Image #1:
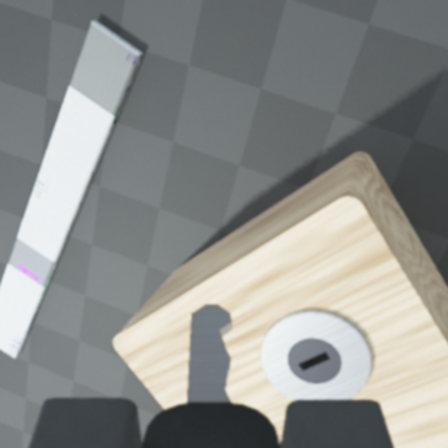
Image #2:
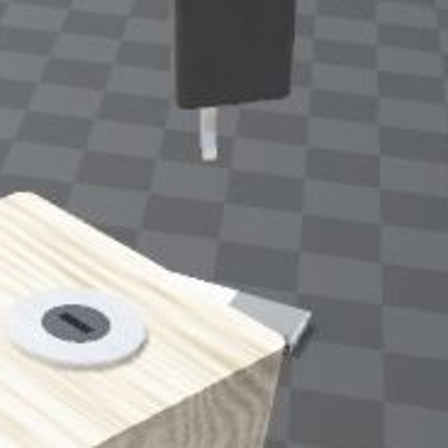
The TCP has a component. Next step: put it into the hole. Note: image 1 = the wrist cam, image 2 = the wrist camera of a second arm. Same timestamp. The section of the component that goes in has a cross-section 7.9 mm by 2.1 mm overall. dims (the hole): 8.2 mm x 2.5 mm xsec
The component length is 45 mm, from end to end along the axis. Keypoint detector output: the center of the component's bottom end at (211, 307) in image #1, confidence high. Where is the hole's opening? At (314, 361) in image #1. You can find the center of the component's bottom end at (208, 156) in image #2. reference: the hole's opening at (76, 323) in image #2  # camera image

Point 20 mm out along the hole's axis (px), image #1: (302, 409)
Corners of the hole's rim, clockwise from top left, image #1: (297, 363), (325, 351), (330, 358), (302, 371)
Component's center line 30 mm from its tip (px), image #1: (211, 430)
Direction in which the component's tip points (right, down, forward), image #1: [0.01, -0.65, 0.76]
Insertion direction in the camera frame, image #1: [0.29, -0.49, 0.82]
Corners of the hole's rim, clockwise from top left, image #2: (57, 316), (66, 312), (95, 330), (86, 334)
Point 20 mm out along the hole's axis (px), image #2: (84, 235)
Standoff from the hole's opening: 27 mm
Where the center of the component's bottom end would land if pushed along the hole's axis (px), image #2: (190, 274)
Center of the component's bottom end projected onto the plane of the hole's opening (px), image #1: (244, 256)
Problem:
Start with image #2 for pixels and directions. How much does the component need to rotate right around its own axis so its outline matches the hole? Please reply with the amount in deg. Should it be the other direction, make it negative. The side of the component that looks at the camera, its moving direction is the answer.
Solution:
39.2
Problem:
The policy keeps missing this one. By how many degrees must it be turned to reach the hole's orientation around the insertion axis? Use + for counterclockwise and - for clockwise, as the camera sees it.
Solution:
39.2°
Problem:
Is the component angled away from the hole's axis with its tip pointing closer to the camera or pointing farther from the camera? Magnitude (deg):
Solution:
Farther, 18.2 deg
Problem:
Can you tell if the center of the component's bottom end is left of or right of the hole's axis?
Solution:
Right
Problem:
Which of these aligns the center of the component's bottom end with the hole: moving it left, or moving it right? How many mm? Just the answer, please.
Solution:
Left, 22 mm
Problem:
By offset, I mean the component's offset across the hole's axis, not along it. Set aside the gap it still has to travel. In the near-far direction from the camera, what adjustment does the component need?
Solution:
Move it nearer the camera.
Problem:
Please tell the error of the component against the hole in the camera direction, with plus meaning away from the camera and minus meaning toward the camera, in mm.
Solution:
+24 mm
